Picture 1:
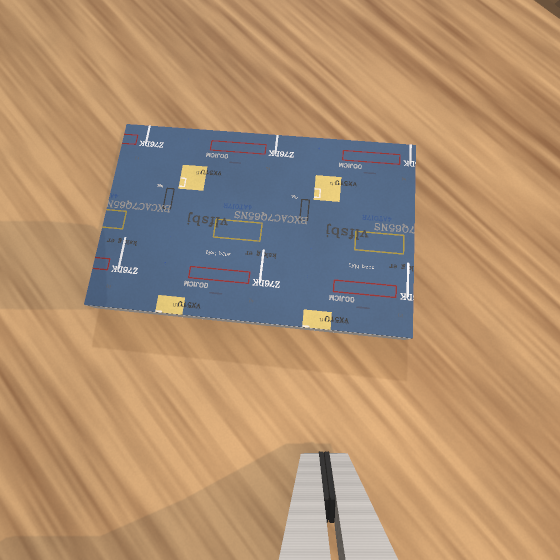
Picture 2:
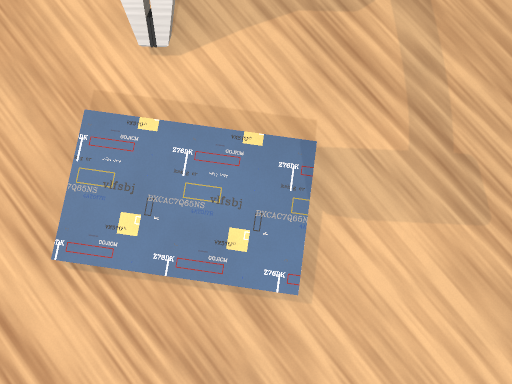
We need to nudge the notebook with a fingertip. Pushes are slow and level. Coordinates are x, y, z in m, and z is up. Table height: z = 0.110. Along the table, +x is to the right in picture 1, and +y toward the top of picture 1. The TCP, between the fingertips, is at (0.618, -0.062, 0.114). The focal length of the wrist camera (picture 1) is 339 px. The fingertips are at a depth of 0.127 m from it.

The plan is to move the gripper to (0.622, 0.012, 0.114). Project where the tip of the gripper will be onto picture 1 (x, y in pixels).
(327, 271)

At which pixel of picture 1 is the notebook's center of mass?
(258, 226)

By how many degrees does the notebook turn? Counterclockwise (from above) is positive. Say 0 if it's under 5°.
16
